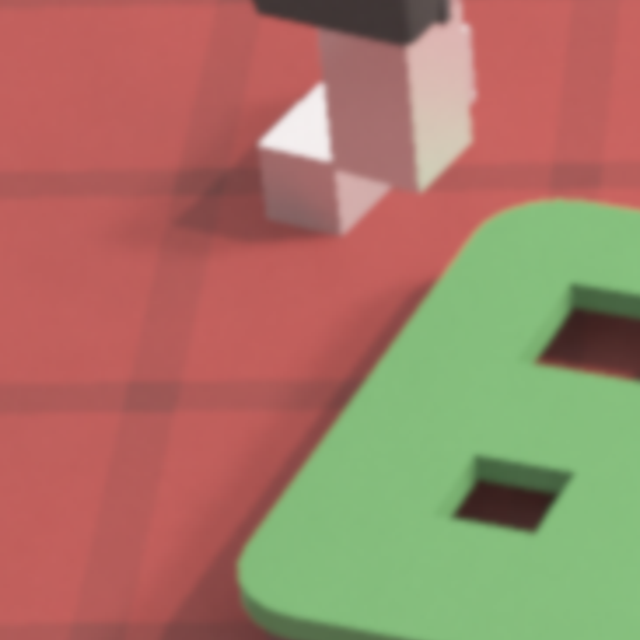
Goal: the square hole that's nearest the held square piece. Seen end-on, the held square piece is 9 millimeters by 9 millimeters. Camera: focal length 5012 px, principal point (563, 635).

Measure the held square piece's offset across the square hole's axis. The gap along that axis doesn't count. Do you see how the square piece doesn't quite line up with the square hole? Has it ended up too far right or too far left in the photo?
It's ended up too far left.
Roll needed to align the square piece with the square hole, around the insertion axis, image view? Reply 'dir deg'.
ccw 8
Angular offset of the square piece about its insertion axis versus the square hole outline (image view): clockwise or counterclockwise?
clockwise
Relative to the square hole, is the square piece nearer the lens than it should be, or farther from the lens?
Nearer
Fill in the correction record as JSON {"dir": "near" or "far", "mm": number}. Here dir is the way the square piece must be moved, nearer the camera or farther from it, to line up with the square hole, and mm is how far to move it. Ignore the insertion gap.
{"dir": "far", "mm": 3.4}
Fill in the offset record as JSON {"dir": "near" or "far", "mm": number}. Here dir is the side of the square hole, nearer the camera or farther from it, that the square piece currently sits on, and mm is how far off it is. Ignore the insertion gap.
{"dir": "near", "mm": 3.4}
